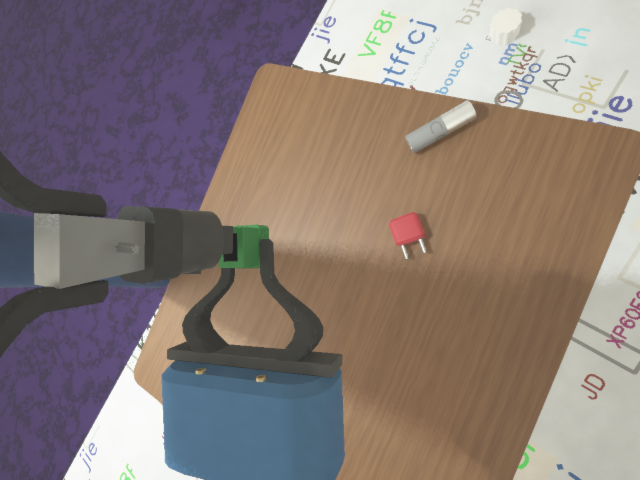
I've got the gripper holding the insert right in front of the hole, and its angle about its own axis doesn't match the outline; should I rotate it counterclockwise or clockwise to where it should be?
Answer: Rotate it 6° counterclockwise.

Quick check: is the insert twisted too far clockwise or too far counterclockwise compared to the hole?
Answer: clockwise

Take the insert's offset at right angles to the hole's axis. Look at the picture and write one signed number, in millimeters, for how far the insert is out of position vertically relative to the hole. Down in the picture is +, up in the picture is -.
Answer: -4.1 mm

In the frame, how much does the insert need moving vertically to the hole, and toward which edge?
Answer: 4.1 mm, toward the bottom edge

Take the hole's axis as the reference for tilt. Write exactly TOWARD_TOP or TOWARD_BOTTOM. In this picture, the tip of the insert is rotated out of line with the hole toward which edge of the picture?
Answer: TOWARD_TOP

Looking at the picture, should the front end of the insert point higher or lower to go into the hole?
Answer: lower

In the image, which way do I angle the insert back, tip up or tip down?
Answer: Tip down

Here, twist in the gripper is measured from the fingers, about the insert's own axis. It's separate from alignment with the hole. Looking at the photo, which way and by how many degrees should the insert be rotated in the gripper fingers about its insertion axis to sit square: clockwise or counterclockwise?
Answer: counterclockwise, 5°

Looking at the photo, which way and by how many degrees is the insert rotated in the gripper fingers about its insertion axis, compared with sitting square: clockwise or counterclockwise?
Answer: clockwise, 5°
